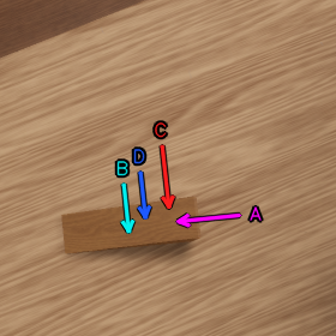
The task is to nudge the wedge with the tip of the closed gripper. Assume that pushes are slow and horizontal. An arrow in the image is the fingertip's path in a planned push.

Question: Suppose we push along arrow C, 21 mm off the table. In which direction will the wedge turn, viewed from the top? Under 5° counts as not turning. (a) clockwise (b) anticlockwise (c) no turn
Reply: a
